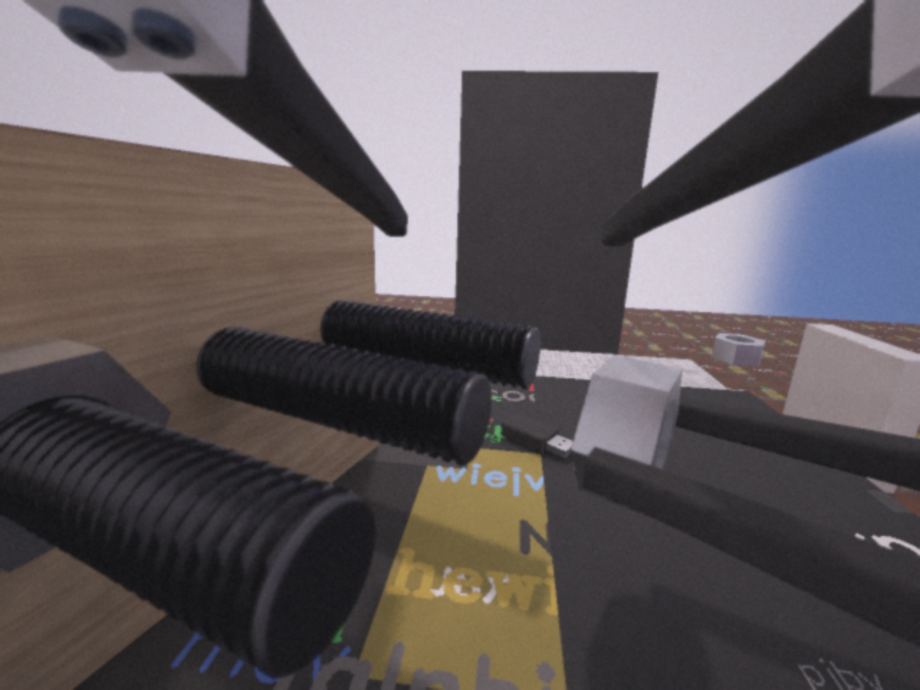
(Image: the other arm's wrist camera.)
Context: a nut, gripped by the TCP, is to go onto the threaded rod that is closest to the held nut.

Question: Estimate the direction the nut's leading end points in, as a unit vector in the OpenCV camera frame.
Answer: [-0.82, -0.18, 0.54]
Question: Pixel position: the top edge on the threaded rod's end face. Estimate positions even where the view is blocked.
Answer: (538, 329)
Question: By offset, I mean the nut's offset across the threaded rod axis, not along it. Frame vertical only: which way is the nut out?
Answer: Toward the bottom
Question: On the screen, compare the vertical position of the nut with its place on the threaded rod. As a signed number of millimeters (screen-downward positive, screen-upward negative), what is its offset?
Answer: +16.4 mm
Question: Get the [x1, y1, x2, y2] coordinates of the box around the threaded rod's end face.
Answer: [524, 329, 540, 388]
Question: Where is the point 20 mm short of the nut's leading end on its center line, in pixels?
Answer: (663, 439)
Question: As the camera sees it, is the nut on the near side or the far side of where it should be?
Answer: the near side
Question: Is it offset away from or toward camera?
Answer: Toward
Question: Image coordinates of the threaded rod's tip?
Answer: (533, 358)
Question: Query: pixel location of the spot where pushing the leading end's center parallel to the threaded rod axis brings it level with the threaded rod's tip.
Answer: (519, 403)
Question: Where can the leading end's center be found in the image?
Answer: (596, 420)
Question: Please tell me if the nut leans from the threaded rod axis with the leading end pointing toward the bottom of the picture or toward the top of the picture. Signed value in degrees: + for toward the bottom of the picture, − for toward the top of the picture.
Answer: -4
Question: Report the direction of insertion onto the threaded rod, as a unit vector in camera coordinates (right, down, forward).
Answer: [-0.91, -0.14, 0.38]
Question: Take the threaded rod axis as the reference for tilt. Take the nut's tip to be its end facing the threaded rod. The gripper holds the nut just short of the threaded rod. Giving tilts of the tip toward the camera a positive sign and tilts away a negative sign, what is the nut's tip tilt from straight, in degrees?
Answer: -10°
